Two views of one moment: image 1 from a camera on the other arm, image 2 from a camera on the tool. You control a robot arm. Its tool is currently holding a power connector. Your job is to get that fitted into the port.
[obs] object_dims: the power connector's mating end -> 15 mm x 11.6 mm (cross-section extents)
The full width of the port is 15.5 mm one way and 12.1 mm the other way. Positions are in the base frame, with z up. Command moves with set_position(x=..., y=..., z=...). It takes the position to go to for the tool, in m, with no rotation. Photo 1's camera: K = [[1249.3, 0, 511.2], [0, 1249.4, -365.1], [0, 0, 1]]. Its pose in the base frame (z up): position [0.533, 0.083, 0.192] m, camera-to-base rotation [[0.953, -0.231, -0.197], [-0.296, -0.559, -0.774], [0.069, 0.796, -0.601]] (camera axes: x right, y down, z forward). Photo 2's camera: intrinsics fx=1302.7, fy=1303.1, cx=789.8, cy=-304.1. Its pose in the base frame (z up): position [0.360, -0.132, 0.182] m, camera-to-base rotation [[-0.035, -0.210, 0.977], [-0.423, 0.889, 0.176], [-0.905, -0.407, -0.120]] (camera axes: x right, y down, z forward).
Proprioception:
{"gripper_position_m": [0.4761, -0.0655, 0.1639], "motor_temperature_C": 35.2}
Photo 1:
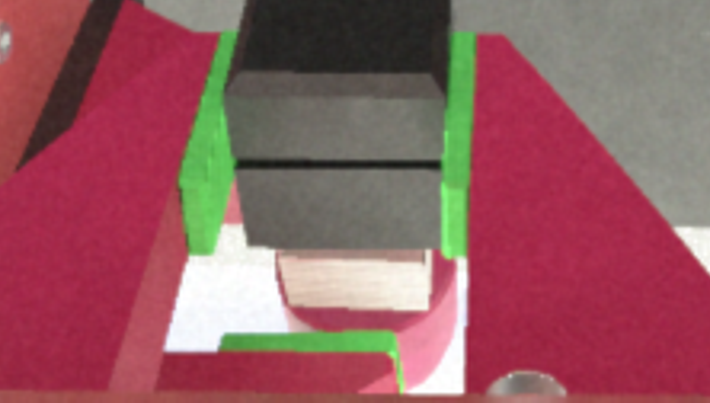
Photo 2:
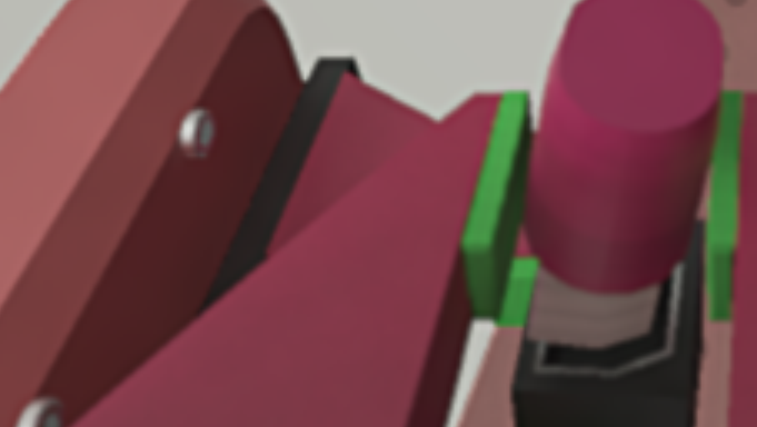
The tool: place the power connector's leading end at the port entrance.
set_position(x=0.4768, y=-0.0636, z=0.1612)
